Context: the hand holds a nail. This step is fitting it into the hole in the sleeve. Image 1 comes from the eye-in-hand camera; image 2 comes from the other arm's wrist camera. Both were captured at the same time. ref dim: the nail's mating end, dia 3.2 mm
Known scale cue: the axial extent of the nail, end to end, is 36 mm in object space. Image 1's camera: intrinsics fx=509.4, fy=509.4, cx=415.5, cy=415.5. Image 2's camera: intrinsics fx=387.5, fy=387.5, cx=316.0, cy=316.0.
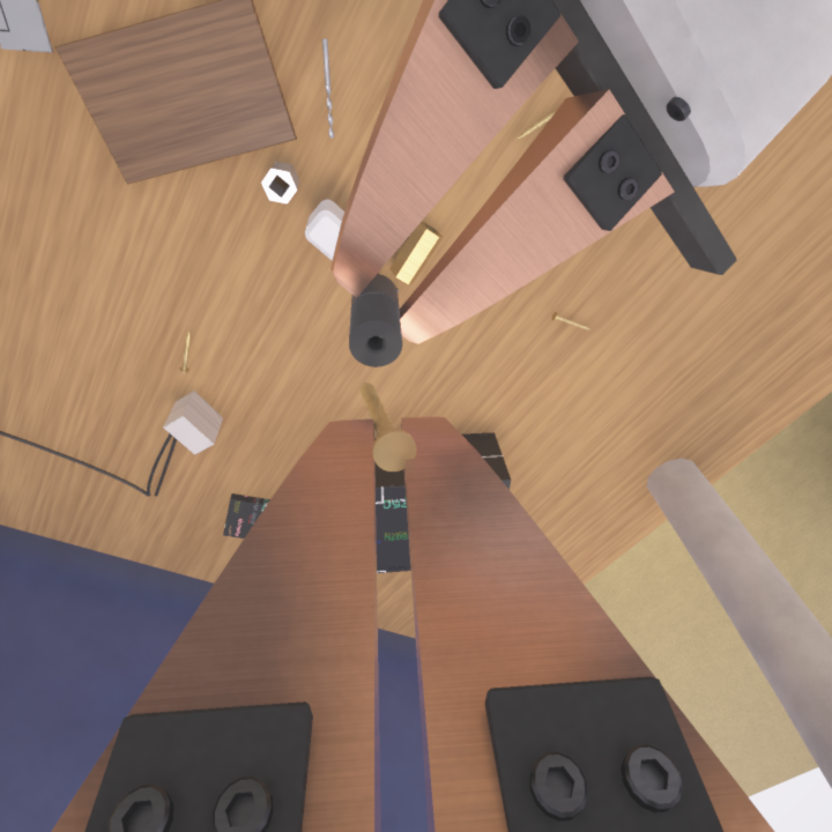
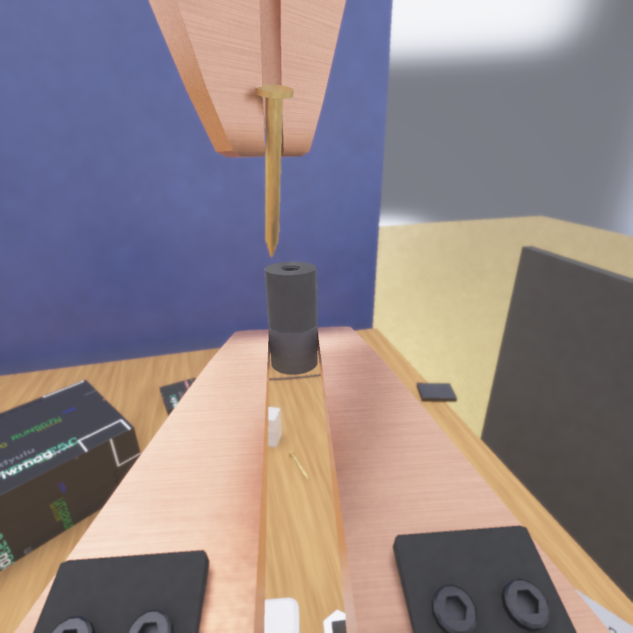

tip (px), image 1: [364, 383]
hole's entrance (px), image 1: [375, 344]
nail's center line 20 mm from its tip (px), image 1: [379, 416]
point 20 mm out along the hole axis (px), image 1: [376, 401]
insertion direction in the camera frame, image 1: [-0.07, -0.62, 0.78]
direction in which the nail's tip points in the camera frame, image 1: [-0.23, -0.37, 0.90]
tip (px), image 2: [271, 256]
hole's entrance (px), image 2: [290, 268]
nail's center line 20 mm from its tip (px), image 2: [272, 173]
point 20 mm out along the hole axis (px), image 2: [286, 171]
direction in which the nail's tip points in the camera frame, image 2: [-0.09, 0.76, 0.64]
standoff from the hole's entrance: 0.6 mm
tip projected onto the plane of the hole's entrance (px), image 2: [271, 259]
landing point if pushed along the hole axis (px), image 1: [364, 381]

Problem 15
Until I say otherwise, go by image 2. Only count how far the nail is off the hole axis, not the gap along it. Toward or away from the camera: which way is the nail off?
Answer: Away from the camera

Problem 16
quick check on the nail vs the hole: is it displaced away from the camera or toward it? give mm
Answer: away from the camera, 8.9 mm

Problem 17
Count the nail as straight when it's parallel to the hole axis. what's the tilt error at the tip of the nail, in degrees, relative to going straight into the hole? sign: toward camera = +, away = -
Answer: -18.3°

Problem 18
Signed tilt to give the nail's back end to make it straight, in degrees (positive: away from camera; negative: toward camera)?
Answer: +18.3°

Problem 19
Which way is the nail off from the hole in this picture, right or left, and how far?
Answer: Left, 4.3 mm

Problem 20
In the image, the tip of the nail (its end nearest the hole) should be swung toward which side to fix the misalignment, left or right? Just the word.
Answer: right

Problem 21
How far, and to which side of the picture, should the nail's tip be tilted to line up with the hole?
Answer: 4.2° to the right

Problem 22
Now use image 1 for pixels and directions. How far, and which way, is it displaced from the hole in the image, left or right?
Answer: 2.5 mm left

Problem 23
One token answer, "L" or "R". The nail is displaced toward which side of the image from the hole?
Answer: L
